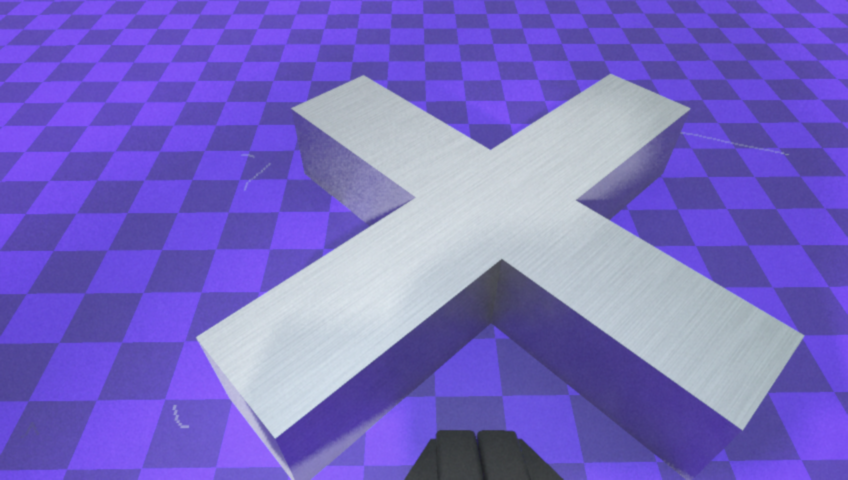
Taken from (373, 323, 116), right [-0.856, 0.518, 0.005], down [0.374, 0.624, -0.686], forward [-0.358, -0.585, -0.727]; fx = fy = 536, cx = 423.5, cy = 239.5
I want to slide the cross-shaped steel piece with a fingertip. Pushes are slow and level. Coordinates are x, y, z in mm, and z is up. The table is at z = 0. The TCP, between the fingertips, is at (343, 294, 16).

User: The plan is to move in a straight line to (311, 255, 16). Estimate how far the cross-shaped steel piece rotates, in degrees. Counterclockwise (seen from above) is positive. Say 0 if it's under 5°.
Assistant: 0

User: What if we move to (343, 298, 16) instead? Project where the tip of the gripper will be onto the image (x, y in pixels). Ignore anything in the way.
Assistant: (487, 471)

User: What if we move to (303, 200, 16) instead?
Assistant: (408, 132)
